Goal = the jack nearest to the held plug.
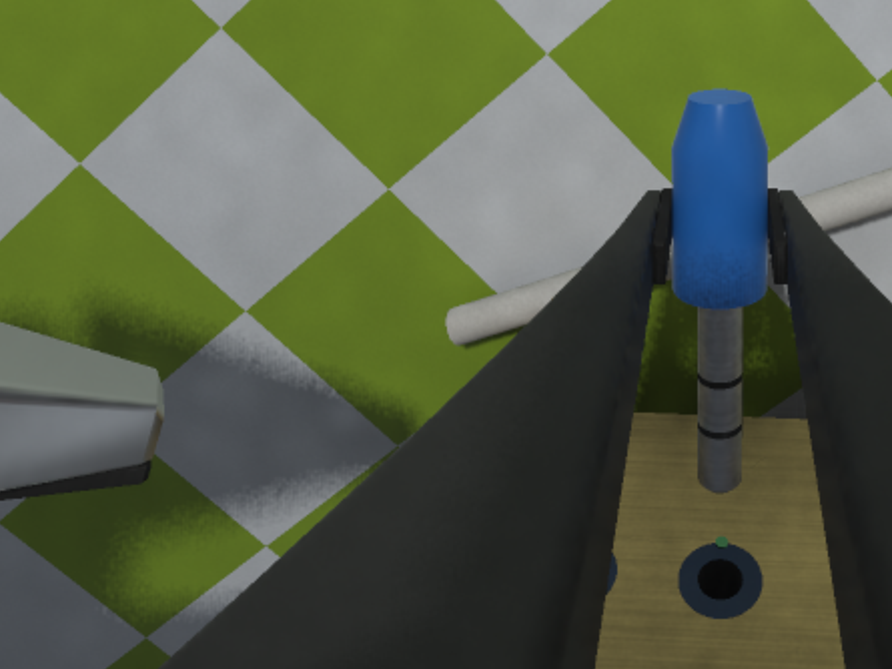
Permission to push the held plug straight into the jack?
Not yet. Swing the held plug's tail end 8 deg towards the camera, pivoting on its tip. Then guide it straight in.
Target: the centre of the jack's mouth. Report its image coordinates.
(720, 579)
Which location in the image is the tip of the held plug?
(719, 483)
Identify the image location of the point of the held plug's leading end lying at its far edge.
(720, 472)
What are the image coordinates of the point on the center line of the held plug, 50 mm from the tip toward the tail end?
(719, 148)
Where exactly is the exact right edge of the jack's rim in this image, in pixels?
(743, 580)
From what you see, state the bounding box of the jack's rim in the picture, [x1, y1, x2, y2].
[697, 559, 742, 600]
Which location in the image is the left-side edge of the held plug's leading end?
(704, 482)
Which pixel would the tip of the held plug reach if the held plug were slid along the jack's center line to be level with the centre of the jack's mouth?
(717, 581)
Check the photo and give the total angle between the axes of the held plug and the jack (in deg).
8 deg
